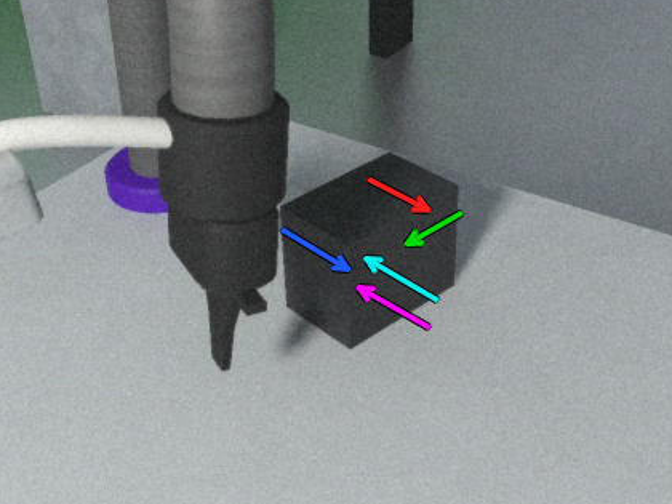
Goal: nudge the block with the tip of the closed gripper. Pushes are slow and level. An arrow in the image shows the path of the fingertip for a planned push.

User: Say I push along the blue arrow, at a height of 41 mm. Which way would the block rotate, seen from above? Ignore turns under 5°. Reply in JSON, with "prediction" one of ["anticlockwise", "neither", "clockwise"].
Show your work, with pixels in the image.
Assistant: The push goes from (283, 230) to (347, 269).
In the image, it goes mostly right.
The center of mass is at (370, 247).
The push's line passes below the center of mass.
Pushing right, below the center of mass, turns it counterclockwise.
Answer: {"prediction": "anticlockwise"}
